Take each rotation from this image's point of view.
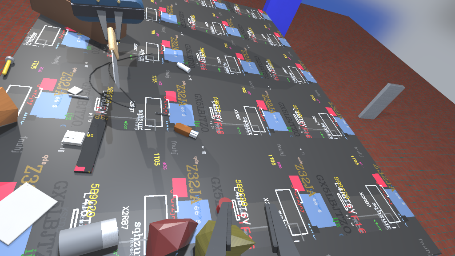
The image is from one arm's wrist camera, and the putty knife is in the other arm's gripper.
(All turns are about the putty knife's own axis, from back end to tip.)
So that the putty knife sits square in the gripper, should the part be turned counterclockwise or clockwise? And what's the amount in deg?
clockwise, 14.4°
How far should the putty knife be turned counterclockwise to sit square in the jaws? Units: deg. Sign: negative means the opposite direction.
-14.4
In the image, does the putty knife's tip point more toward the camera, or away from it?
toward
